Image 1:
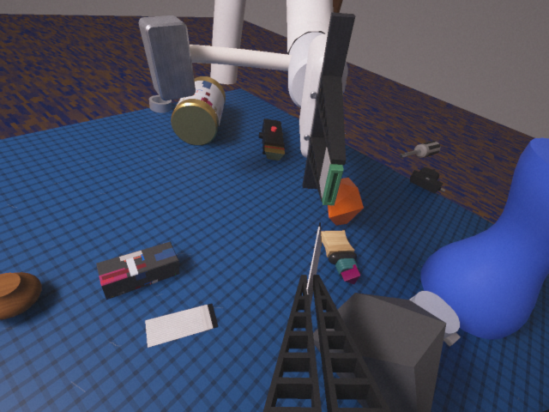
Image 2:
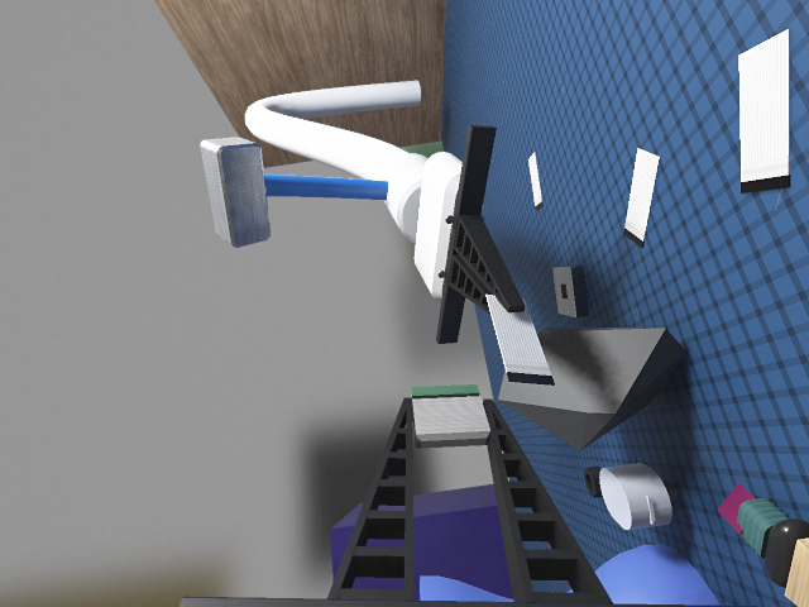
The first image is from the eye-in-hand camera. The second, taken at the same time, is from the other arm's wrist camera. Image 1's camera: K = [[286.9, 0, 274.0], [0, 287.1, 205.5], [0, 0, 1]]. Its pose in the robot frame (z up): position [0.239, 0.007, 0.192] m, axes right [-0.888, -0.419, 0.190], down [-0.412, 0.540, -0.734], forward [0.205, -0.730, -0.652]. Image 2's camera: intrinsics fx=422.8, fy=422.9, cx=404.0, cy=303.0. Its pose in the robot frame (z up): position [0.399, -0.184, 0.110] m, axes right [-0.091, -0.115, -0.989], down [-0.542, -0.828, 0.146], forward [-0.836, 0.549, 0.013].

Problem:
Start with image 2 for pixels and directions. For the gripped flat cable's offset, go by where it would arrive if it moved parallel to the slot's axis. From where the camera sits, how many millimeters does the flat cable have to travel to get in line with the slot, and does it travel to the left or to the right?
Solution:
32.9 mm, to the left

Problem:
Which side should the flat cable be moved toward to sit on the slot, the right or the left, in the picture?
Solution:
left

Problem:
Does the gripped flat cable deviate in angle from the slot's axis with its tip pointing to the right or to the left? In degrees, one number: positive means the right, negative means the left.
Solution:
-4

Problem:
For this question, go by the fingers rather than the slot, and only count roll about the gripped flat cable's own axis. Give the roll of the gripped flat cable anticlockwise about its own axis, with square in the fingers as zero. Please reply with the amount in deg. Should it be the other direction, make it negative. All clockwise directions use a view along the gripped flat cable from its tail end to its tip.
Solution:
7
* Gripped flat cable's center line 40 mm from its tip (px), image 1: (310, 288)
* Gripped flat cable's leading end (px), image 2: (532, 383)
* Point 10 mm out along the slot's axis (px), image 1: (335, 200)
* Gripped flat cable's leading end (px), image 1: (320, 233)

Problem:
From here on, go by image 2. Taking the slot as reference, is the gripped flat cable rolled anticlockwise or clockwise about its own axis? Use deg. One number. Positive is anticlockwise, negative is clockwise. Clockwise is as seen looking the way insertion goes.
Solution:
12
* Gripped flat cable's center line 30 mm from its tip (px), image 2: (513, 324)
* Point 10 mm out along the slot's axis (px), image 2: (440, 373)

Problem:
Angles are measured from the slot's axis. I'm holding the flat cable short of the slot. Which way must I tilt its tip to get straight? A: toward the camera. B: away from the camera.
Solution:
A

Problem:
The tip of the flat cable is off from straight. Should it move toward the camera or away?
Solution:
toward
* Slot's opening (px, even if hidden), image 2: (443, 391)
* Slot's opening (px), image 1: (332, 188)
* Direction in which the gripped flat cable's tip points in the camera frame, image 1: [0.25, -0.64, 0.73]
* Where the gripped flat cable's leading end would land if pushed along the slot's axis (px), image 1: (320, 231)
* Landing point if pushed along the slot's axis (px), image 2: (533, 385)

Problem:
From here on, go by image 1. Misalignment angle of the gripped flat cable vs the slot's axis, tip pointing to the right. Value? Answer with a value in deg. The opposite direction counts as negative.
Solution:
12

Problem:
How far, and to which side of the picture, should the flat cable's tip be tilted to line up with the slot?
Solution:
12° to the left
